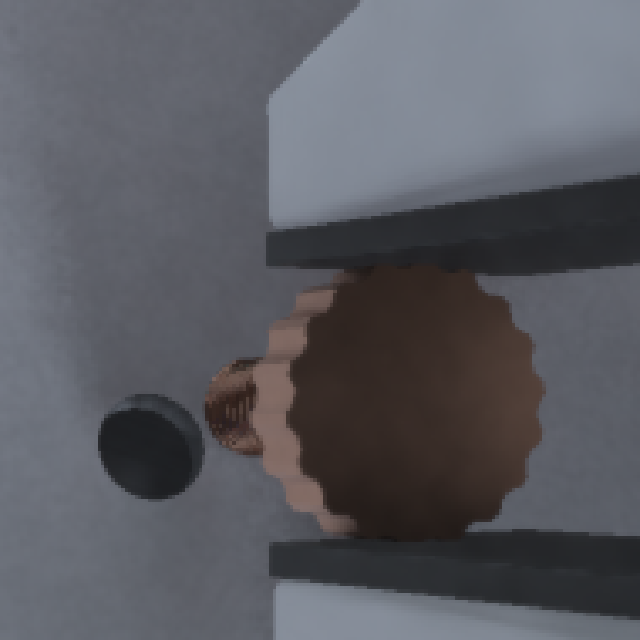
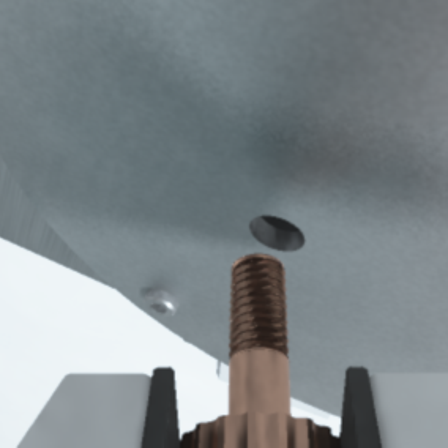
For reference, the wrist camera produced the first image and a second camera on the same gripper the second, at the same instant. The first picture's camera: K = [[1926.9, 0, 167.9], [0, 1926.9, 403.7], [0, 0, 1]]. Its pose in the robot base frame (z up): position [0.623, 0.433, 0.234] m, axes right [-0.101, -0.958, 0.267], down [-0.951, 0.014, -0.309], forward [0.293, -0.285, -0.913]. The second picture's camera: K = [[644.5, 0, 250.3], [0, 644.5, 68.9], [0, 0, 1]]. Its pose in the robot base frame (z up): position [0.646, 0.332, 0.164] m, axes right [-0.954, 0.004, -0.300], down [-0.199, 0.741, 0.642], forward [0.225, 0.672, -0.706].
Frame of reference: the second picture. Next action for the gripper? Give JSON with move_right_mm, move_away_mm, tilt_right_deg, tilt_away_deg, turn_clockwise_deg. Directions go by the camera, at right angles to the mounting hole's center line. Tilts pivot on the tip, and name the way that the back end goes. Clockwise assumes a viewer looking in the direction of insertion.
{"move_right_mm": 0.8, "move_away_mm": 4.0, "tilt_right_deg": -17, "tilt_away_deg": 6, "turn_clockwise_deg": 0}
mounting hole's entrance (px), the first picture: (151, 446)
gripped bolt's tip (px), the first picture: (247, 407)
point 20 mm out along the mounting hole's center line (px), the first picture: (247, 339)
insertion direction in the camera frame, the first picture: [-0.27, 0.31, 0.91]
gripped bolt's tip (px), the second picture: (257, 268)
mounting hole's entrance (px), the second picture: (276, 233)
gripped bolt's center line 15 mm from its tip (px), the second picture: (259, 410)
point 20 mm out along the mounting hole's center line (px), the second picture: (222, 398)
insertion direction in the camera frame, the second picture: [0.30, -0.64, 0.71]
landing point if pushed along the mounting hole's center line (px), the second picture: (276, 213)
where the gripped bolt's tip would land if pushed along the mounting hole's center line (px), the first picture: (212, 442)

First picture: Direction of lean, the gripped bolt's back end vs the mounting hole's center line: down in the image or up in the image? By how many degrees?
down, 17°

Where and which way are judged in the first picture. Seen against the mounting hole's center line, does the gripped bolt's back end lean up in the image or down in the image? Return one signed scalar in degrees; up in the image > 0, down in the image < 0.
-17

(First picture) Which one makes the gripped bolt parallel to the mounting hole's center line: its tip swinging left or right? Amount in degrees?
right, 5°

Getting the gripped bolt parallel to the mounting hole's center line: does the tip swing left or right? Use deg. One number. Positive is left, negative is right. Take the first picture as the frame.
-5
